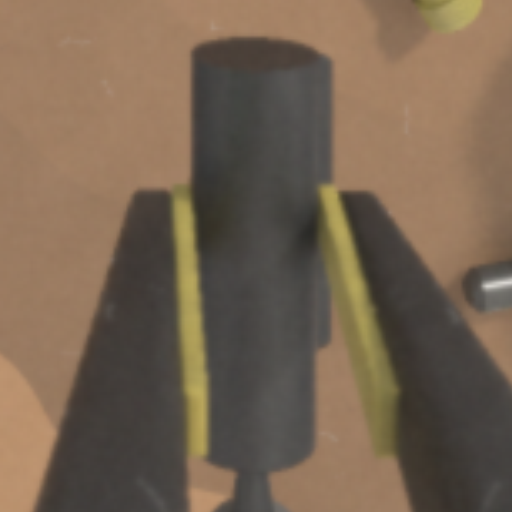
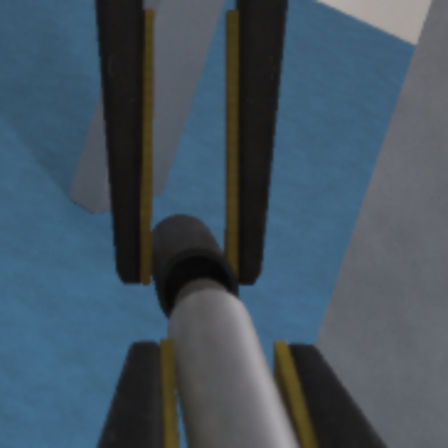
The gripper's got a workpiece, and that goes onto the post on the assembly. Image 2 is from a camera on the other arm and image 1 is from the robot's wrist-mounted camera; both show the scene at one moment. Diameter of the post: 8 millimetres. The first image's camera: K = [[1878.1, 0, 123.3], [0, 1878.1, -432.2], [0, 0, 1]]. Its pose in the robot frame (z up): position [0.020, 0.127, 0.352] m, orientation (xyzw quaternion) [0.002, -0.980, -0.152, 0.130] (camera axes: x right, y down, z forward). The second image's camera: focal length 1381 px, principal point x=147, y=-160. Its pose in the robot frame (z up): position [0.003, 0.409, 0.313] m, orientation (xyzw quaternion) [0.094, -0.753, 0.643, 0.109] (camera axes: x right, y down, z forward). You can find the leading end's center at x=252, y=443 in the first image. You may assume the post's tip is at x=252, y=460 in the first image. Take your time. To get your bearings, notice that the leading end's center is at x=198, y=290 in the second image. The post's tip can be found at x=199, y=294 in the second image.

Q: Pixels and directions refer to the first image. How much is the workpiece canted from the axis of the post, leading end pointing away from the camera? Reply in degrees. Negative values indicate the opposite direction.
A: -7
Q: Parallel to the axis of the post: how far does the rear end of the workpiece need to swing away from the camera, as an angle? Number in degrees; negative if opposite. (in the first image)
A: -7
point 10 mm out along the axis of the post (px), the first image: x=253, y=347
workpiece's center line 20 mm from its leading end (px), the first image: x=253, y=203
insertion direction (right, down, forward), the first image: [0.00, 0.99, 0.13]
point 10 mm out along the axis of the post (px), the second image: x=193, y=270
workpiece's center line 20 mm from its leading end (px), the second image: x=187, y=263
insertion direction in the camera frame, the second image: [0.05, -0.01, -1.00]
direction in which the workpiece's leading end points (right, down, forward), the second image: [0.04, -0.13, -0.99]
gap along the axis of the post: 1.5 mm
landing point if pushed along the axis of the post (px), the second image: x=199, y=294
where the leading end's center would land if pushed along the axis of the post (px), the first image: x=252, y=460
